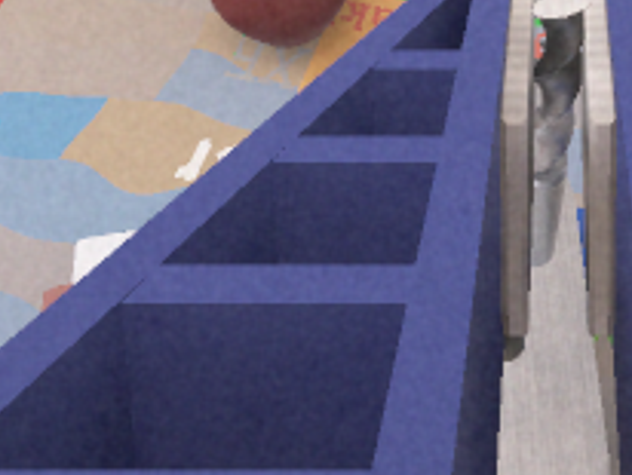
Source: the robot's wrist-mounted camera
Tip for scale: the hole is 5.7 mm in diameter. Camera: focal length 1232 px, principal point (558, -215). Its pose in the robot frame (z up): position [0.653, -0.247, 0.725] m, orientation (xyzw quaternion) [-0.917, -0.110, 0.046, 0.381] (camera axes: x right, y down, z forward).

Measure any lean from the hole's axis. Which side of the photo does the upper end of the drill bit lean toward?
The right.
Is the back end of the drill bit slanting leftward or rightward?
It slants rightward.
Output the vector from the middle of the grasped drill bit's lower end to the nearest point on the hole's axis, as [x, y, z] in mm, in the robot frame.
[-4.3, -2.4, 0.0]
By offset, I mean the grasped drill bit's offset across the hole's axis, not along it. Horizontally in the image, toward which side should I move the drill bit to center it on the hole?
The left.
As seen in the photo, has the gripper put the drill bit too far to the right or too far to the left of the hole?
It has put it too far to the right.
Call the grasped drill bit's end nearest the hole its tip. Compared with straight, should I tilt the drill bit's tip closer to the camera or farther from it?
Closer to the camera.
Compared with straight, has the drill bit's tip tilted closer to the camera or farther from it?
Farther from the camera.
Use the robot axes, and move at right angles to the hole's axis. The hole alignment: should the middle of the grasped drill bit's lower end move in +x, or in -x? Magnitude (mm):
-x, 4 mm
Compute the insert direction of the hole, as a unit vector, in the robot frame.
[0.00, 0.00, -1.00]
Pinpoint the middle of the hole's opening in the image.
(505, 342)
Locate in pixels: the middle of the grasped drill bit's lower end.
(535, 247)
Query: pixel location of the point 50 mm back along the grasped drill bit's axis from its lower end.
(550, 107)
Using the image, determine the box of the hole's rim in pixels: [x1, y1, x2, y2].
[486, 323, 524, 362]
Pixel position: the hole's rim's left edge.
(486, 344)
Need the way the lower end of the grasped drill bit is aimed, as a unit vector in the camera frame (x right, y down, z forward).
[-0.05, 0.59, 0.81]
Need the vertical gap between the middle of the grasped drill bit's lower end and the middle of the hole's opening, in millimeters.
29 mm
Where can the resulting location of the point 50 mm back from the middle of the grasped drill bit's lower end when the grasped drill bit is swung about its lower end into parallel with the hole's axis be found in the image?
(529, 36)
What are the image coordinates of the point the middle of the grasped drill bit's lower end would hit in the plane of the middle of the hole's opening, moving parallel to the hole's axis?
(537, 334)
